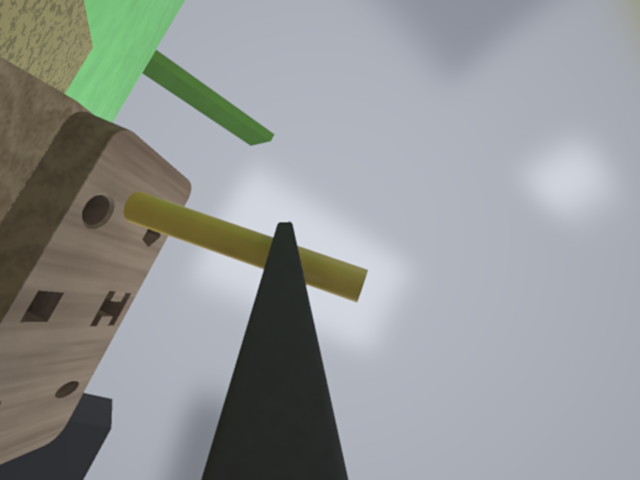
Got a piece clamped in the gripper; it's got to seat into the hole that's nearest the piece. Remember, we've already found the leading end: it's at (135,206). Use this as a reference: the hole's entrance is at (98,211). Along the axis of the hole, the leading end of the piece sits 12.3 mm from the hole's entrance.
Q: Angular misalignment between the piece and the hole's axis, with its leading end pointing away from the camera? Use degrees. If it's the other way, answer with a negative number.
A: -1

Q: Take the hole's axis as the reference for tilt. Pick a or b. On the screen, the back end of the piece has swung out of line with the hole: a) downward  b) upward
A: b

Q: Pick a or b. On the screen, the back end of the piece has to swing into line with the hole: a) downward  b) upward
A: a
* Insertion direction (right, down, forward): [-0.91, -0.40, 0.15]
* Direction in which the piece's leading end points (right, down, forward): [-0.94, -0.32, 0.13]
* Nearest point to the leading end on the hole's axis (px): (125,223)
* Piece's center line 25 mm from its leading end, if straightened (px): (192,233)
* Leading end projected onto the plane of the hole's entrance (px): (108,194)
